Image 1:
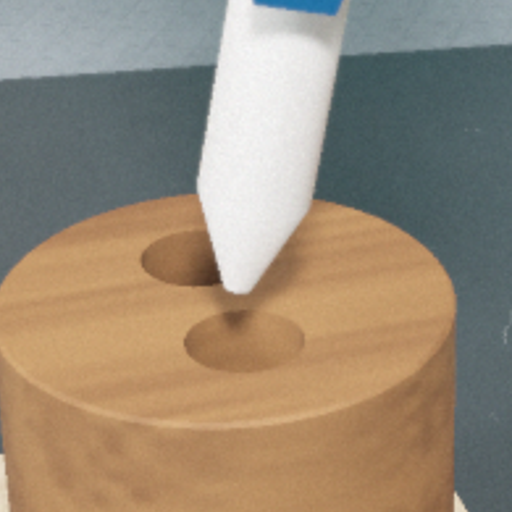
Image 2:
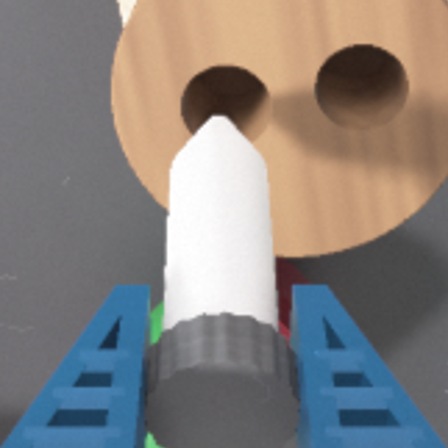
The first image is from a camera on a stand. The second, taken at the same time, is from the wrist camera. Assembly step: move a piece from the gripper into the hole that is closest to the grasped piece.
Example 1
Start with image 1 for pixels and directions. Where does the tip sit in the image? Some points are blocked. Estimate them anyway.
(237, 286)
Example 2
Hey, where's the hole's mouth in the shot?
(244, 341)
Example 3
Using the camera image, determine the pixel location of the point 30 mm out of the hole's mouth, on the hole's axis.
(235, 114)
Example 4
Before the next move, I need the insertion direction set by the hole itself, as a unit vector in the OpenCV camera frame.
[0.01, 0.84, 0.54]
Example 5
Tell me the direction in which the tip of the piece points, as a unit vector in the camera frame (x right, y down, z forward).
[-0.18, 0.87, 0.46]
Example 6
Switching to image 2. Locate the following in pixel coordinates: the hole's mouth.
(226, 107)
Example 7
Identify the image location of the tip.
(218, 124)
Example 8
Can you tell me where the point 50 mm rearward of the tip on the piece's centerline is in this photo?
(221, 398)
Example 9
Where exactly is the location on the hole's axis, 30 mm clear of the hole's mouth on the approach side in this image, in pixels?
(216, 198)
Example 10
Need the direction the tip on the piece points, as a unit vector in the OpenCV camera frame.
[0.00, -0.49, 0.87]
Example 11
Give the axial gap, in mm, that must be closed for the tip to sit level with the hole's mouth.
8.0 mm
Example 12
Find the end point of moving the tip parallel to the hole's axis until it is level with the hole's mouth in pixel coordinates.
(221, 104)
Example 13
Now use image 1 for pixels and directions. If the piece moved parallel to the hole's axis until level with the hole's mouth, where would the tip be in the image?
(240, 344)
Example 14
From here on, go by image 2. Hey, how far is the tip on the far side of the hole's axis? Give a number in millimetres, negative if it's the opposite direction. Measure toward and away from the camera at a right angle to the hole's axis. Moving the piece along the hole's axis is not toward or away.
-0.5
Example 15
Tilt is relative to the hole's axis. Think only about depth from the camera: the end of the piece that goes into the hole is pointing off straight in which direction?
Toward the camera
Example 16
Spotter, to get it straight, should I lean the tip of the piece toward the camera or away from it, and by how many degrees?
Away from the camera, 11°
